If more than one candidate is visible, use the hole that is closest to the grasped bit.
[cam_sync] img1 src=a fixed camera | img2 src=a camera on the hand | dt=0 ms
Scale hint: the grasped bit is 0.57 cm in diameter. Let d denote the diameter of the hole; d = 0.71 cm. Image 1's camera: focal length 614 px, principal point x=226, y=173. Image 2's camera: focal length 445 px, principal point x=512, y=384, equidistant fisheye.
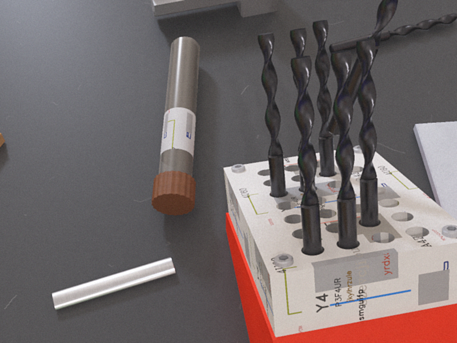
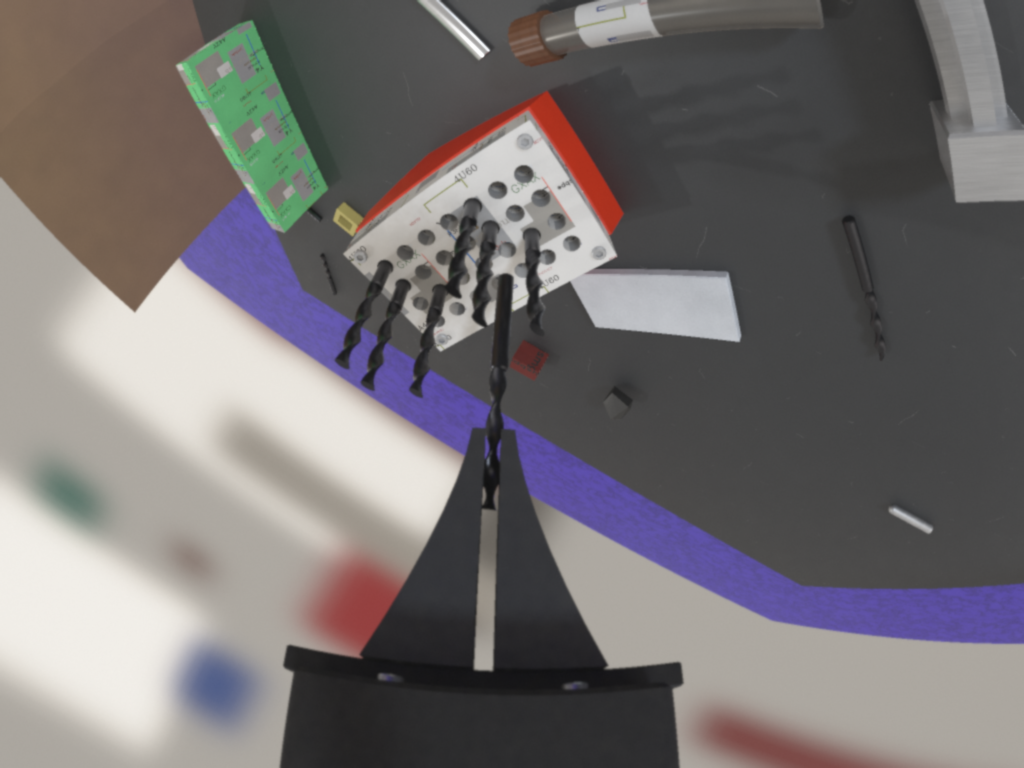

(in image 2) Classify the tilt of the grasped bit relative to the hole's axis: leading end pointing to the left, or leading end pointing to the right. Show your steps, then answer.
Leading end at x=506, y=276
50 mm back along its center line: x=495, y=415
If it were straight, that would be at x=502, y=375
The difference has a component of 5.4 px to the left
At about 3.56 px/mm, that's 5.4 / 3.56 = 1.5 mm
Its rear end leans asin(1.5 / 50) = 2° that way, so its leading end points to the right
Answer: Right

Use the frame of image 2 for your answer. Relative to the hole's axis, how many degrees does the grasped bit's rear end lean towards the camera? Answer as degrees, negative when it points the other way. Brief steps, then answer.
If it were straight, the grasped bit would be seen about 31° from end-on
It's seen about 56° from end-on
Its rear end leans 56 - 31 = 25° further from the camera, so its leading end points nearer to the camera
Answer: -25

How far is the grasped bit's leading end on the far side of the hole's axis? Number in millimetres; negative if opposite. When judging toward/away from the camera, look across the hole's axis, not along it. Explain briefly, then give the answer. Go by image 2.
Image 2: leading end at x=506, y=276, hole at x=507, y=249
Image 1: leading end at x=333, y=131, hole at x=336, y=184
Let g be the gap along the axis, d the offset away from image 2's camera, and s the offset to the right in image 2
s ≈ 0.0 mm
In image 2 it looks 9.4 mm out along the axis: 0.46 g + 0.89 d = 9.4
In image 1 it looks 19.0 mm out along the axis: 0.92 g - 0.13 d + 0.38 s = 19.0
Solving: g = 20.6 mm, d = -0.1 mm
Answer: -0.1
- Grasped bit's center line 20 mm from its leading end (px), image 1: x=354, y=83
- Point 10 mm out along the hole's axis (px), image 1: x=335, y=159
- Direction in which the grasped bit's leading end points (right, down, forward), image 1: [-0.26, 0.79, 0.56]
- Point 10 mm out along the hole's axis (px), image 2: x=506, y=262
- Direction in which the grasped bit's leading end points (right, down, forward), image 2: [0.06, -0.93, 0.35]
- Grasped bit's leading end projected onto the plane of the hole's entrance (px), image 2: x=507, y=249
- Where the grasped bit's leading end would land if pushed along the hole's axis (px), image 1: x=336, y=184

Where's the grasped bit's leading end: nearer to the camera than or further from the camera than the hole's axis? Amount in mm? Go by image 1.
0.1 mm further
